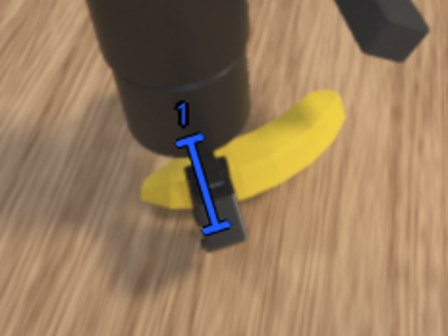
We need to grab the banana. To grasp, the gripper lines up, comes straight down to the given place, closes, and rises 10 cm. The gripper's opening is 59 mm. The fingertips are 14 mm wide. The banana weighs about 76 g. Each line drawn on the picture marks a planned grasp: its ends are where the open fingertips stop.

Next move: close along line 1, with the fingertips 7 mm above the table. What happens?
It's held firmly, and lifts cleanly.
